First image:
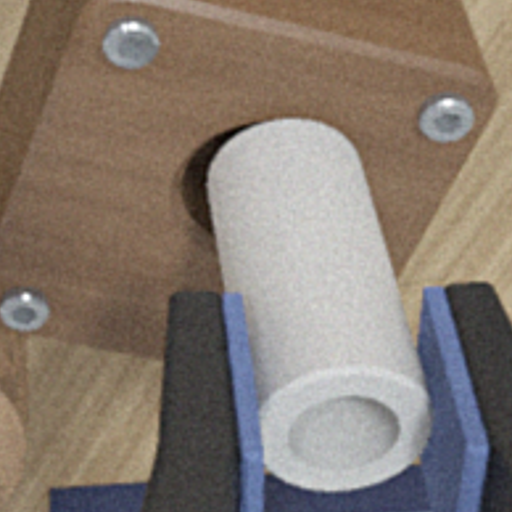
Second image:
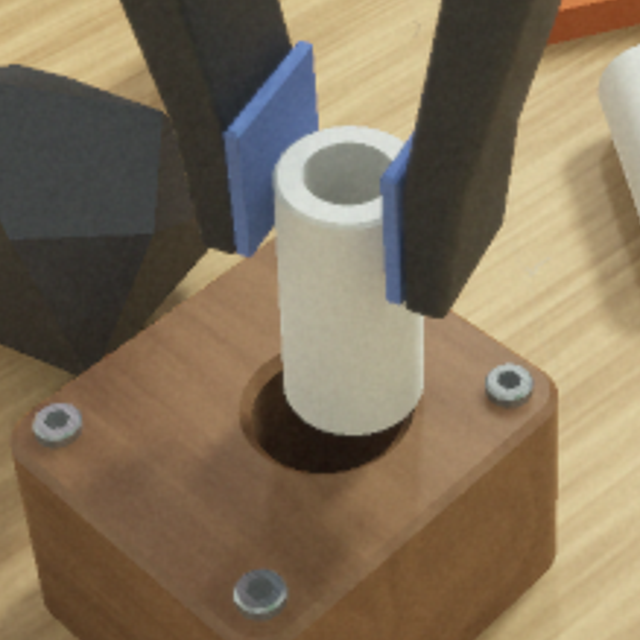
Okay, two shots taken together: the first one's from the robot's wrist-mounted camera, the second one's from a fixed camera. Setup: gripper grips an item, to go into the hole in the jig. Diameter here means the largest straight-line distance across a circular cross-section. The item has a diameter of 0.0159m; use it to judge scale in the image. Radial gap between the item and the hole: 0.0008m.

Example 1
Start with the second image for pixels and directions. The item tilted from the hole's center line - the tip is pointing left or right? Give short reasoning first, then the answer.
Tip at [354, 380]
30 mm back along its center line: [348, 185]
If it were straight, that would be at [340, 183]
The difference has a component of 8.4 px right
At about 9.52 px/mm, that's 8.4 / 9.52 = 0.9 mm
Its tail end leans asin(0.9 / 30) = 2° that way, so its tip points left
Final answer: left
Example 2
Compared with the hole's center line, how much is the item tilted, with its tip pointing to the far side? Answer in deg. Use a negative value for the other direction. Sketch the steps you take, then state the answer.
If it were straight, the item would be seen about 43° from end-on
It's seen about 42° from end-on
Its tail end leans 43 - 42 = 1° to the near side, so its tip points to the far side
Final answer: 1
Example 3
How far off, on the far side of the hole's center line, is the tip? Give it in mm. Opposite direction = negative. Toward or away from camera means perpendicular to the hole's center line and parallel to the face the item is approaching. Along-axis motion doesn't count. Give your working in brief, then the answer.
The second image: tip at [354, 380], hole at [326, 405]
The first image: tip at [284, 178], hole at [263, 194]
Let g be the gap along the axis, d the offset away from the second image's camera, and s the offset to the right in the second image
s ≈ 3.3 mm
In the second image it looks 2.5 mm out along the axis: 0.67 g + 0.74 d - 0.01 s = 2.5
In the first image it looks -1.2 mm out along the axis: 0.69 g - 0.67 d - 0.26 s = -1.2
Solving: g = 1.5 mm, d = 2.1 mm
Final answer: 2.1
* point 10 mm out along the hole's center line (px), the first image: [275, 264]
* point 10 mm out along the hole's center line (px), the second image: [321, 343]
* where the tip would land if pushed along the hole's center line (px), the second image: [354, 389]
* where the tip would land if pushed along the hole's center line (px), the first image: [282, 169]
